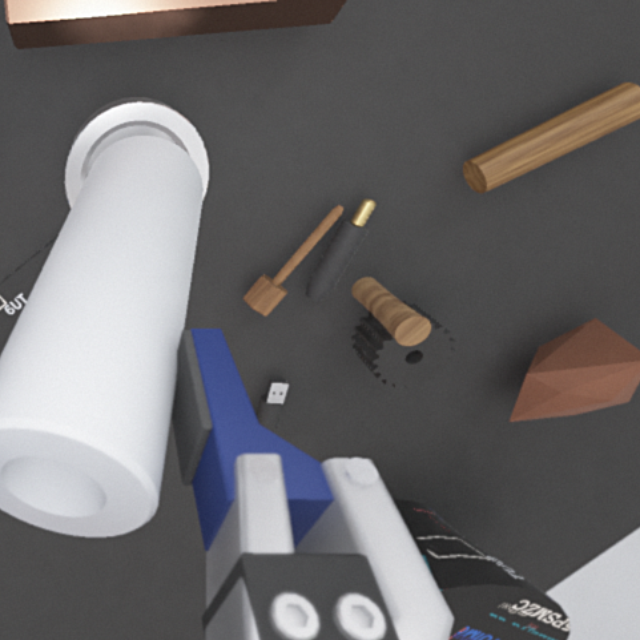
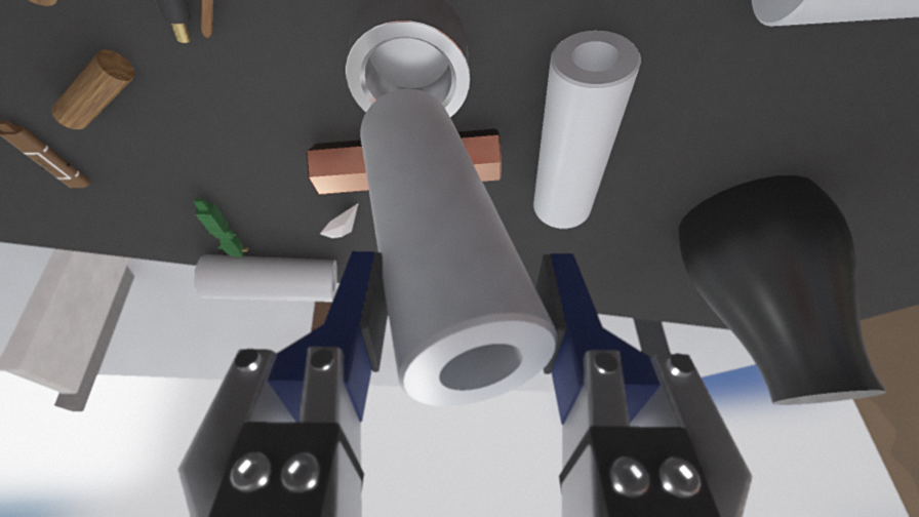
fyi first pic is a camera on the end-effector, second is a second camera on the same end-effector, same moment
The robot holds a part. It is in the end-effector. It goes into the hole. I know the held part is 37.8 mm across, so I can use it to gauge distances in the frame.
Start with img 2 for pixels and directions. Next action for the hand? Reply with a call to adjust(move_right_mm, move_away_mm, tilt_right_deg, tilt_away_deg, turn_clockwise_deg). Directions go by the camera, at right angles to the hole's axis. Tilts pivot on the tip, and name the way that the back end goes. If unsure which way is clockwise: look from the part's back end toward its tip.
adjust(0.0, -2.3, -10, 17, 0)
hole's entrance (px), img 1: (136, 181)
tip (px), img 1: (143, 193)
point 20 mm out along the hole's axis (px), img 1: (140, 193)
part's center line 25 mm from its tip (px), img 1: (130, 235)
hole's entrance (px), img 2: (408, 83)
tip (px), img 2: (407, 135)
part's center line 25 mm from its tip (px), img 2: (417, 168)
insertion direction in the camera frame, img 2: [-0.03, -0.89, 0.46]
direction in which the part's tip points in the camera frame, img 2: [-0.23, -0.71, 0.67]
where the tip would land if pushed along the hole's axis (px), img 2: (408, 87)
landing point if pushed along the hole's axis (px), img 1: (137, 174)
